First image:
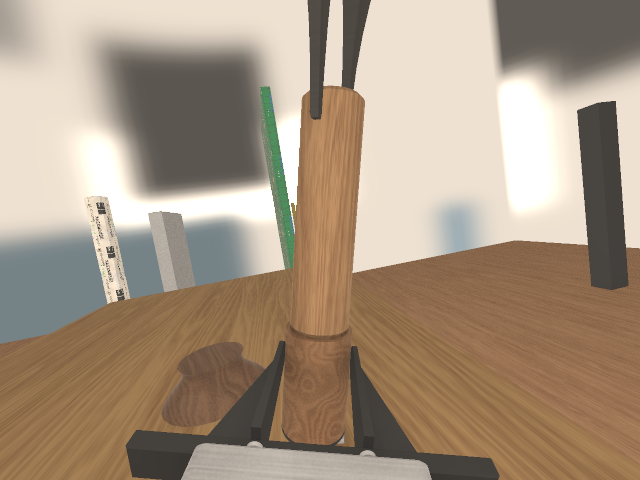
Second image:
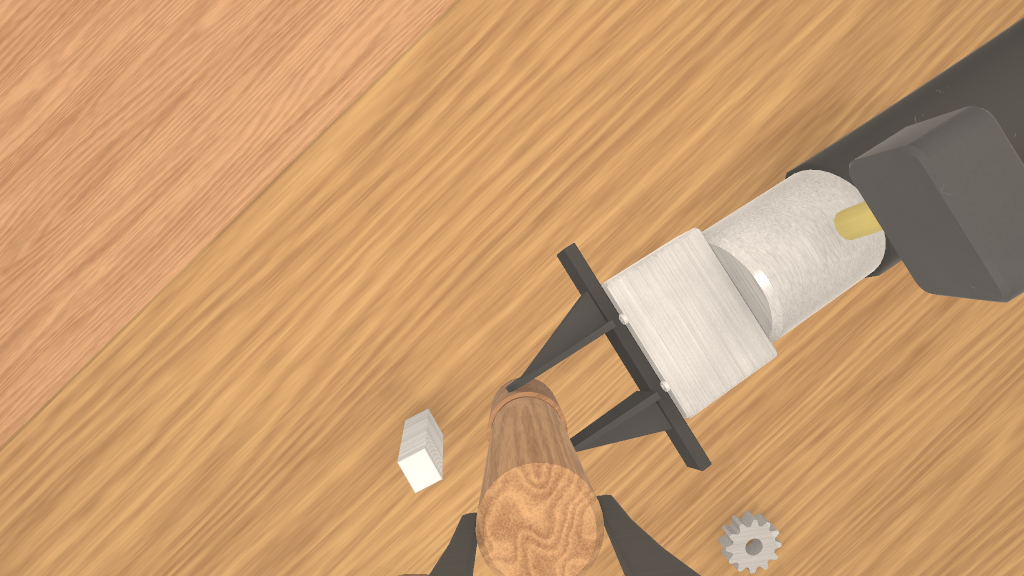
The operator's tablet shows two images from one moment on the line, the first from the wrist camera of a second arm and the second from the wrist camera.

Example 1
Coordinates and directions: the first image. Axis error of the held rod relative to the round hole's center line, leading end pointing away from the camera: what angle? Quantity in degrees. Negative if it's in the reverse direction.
0

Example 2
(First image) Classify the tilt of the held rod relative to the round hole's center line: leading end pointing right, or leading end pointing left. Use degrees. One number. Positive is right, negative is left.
0

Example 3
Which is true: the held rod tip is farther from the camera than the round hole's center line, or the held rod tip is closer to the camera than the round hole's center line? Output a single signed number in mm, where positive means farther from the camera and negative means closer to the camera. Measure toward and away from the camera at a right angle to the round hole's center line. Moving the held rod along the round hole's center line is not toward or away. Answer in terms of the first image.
0

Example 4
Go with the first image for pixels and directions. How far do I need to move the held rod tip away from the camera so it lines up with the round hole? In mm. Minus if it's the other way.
0
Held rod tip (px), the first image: [319, 326]
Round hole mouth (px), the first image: [319, 327]
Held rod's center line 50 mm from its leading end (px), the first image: [325, 227]
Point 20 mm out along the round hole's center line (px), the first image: [321, 288]
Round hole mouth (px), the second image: [527, 432]
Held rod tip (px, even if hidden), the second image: [527, 432]
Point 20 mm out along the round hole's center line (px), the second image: [528, 443]
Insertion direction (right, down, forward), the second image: [0.00, 0.04, 1.00]
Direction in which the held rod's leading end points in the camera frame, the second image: [0.00, 0.04, 1.00]
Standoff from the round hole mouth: 0 mm
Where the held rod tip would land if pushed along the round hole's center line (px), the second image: [527, 432]
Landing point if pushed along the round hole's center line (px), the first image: [319, 327]

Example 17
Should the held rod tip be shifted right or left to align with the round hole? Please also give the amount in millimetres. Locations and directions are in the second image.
0 mm

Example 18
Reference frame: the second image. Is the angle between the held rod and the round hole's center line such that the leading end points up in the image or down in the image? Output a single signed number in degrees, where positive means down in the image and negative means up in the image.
0
